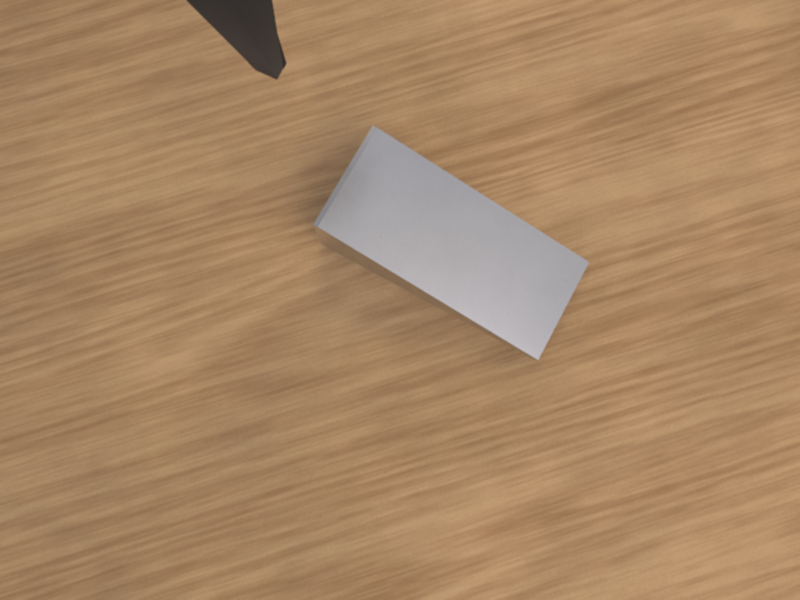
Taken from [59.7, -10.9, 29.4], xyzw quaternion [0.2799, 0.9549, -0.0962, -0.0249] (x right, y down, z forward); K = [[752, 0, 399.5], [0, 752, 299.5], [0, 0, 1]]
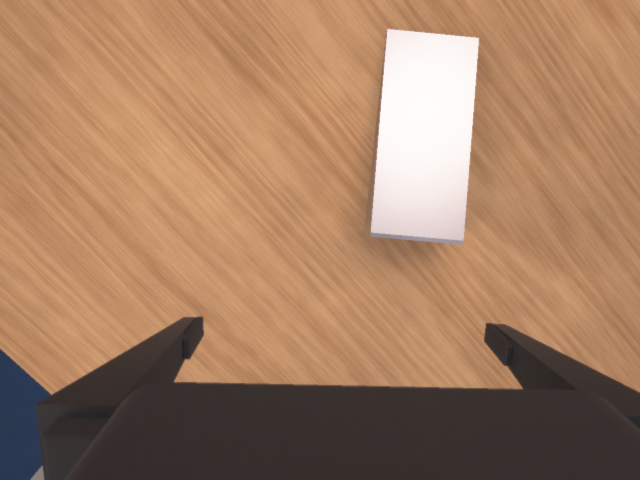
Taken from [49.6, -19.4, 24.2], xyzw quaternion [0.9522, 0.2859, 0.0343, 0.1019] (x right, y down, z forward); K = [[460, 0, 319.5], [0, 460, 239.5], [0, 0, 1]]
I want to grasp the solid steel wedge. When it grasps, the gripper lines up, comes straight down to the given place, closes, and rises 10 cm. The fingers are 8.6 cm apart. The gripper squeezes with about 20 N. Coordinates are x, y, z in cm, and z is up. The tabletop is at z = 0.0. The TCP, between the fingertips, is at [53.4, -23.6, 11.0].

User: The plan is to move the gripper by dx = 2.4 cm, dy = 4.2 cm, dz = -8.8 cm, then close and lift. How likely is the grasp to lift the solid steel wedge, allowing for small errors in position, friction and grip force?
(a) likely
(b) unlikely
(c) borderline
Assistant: c

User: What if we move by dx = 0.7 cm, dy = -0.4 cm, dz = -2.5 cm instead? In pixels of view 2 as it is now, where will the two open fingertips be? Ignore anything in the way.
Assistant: [232, 318] and [468, 323]

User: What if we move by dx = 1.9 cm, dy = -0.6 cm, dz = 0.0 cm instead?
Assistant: [246, 372] and [520, 378]

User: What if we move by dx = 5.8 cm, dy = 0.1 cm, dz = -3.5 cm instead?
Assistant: [353, 363] and [569, 368]
